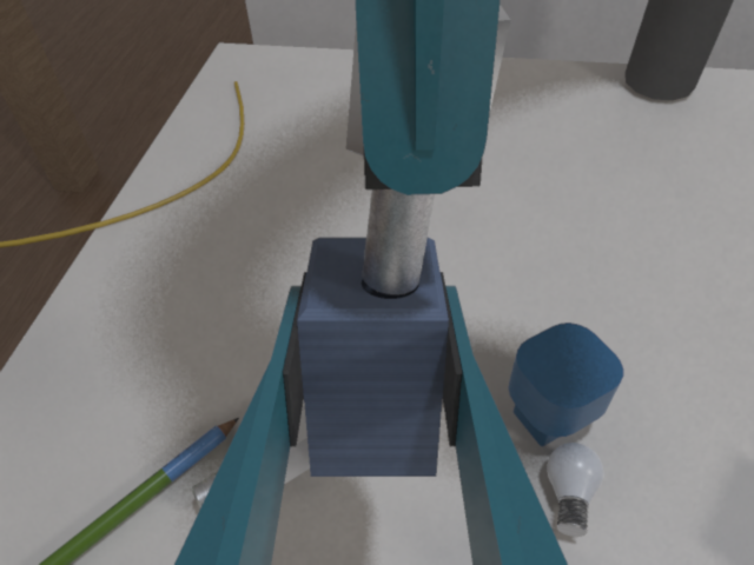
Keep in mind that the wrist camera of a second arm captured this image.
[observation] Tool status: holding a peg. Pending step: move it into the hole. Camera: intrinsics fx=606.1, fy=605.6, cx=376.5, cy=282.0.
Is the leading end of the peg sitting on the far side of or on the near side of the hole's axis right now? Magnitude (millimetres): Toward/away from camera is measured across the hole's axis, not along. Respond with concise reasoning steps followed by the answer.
Tip at [390, 279], hole at [390, 283]
Gap along the axis ≈ 0.9 mm
Pushed straight in, it lands at [390, 283]
Its miss has a component of 0.1 px to the near side
Scale that way ≈ 2.35 px/mm
Offset = 0.1 / 2.35 = 0.0 mm
So: 0.0 mm
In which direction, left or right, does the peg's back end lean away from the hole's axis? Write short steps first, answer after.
Tip at [390, 279]
10 mm back along its center line: [395, 242]
If it were straight, that would be at [390, 240]
The difference has a component of 5.0 px right
At about 4.64 px/mm, that's 5.0 / 4.64 = 1.1 mm
Its back end leans asin(1.1 / 10) = 6° that way, so its tip points left
So: right
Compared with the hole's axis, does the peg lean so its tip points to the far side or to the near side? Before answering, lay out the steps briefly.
If it were straight, the peg would be seen about 58° from end-on
It's seen about 54° from end-on
Its back end leans 58 - 54 = 4° to the near side, so its tip points to the far side
So: far side
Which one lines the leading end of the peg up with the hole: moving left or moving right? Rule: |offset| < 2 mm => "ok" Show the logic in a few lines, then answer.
Tip at [390, 279], hole at [390, 283]
Gap along the axis ≈ 0.9 mm
Pushed straight in, it lands at [390, 283]
Its miss has a component of 0.0 px right
Scale that way ≈ 4.43 px/mm
Offset = 0.0 / 4.43 = 0.0 mm
So: ok
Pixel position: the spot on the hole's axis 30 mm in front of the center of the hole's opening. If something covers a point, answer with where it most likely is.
[391, 155]
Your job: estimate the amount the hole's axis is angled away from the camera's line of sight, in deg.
58°
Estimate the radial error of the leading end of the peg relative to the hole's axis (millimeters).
0.0 mm
